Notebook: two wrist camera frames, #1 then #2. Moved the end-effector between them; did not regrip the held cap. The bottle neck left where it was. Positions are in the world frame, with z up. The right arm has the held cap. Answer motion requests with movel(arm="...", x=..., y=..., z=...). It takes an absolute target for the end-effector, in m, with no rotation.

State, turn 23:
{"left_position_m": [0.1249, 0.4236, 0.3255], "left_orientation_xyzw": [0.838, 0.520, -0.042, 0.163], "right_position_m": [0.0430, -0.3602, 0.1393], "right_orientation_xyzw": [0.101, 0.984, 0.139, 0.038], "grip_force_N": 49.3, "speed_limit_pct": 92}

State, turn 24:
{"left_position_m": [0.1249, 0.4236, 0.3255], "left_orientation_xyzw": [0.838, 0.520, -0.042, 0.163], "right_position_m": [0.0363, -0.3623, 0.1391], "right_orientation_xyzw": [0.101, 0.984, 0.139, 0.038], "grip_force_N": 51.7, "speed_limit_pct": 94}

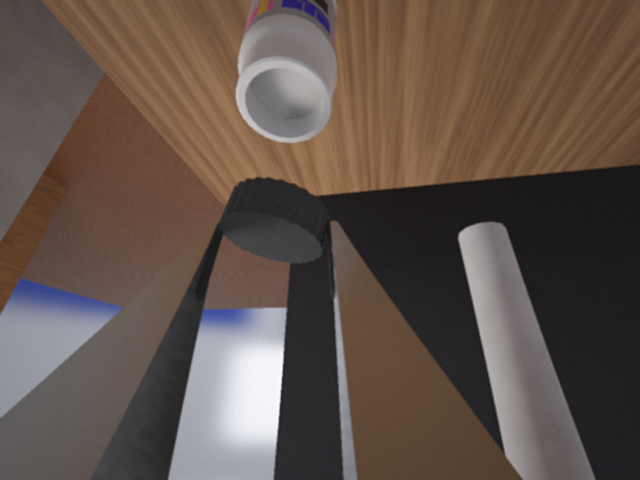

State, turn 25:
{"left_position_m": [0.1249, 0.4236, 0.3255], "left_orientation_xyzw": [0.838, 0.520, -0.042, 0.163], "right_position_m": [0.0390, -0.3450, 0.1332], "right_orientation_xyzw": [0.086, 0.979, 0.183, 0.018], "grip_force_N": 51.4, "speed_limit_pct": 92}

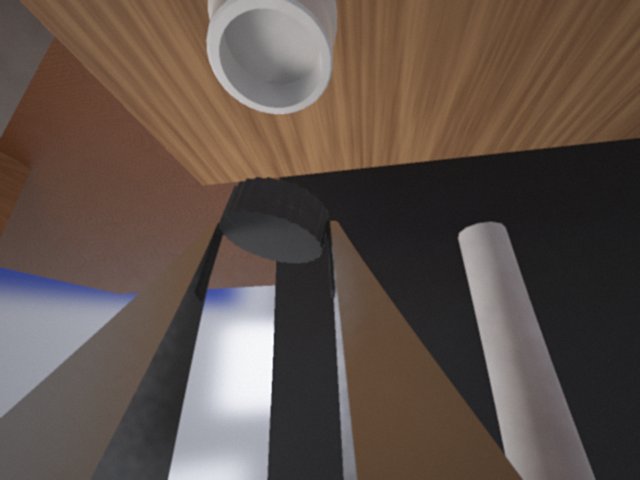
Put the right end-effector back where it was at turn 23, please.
movel(arm="right", x=0.0430, y=-0.3602, z=0.1393)

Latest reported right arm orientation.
[0.086, 0.979, 0.183, 0.018]

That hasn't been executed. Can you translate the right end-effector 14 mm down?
movel(arm="right", x=0.0390, y=-0.3450, z=0.1192)
